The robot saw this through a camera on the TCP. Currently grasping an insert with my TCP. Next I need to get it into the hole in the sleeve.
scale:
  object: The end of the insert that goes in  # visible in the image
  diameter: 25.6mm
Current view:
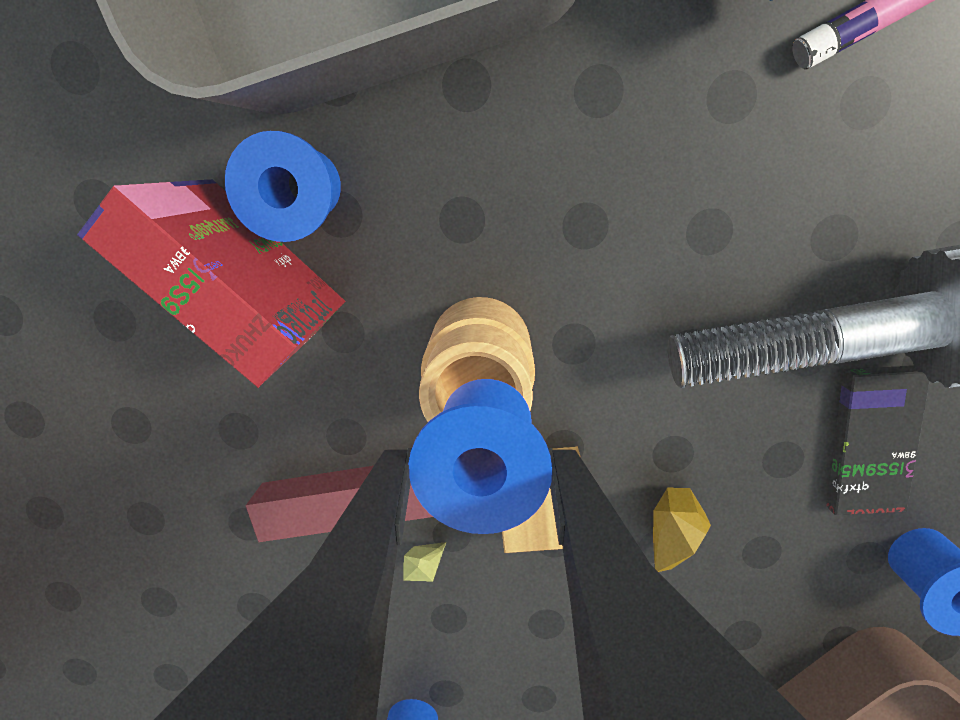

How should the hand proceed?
Swing the insert's back end 2° right, pivoting on its leading end. Shift the insert 4 mm left. Then slide it straight in.

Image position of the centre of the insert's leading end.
(486, 420)

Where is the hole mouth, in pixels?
(475, 396)

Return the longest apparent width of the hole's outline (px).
82 px

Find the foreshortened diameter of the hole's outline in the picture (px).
76 px

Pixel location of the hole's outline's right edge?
(516, 399)

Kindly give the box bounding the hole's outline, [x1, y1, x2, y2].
[434, 358, 516, 434]

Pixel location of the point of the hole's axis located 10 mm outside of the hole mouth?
(474, 409)

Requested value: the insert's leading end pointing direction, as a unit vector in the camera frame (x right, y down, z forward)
[0.07, -0.32, 0.95]

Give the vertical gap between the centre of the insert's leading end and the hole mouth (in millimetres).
17 mm

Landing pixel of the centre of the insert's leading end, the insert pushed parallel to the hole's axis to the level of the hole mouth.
(487, 398)

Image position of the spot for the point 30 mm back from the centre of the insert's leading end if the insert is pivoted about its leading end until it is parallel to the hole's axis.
(484, 472)

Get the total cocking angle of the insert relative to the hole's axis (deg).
2°
